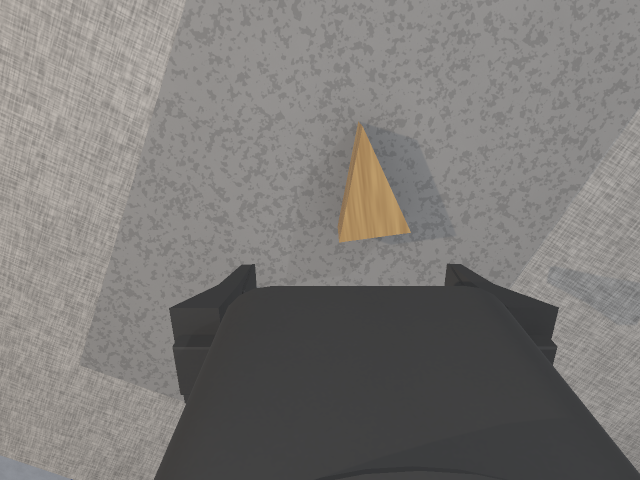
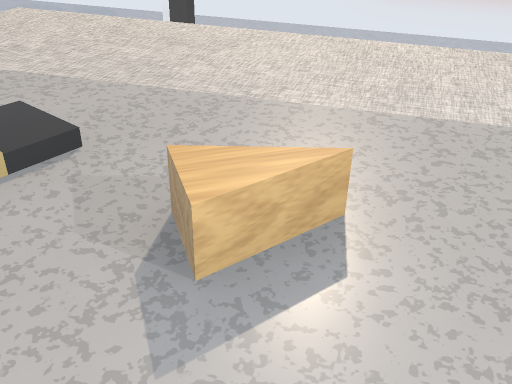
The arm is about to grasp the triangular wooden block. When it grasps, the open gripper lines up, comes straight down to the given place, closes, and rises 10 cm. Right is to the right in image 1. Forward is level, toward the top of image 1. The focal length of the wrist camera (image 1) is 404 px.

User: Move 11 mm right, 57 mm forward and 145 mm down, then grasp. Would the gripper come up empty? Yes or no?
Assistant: Yes

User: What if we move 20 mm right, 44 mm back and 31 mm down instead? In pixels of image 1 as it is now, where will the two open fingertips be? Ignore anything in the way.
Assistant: (309, 327) and (457, 327)

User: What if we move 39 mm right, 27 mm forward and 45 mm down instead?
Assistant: (350, 183) and (508, 182)

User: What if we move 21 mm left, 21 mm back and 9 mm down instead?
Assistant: (213, 311) and (384, 310)

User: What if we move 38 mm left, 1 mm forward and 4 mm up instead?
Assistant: (156, 278) and (348, 278)
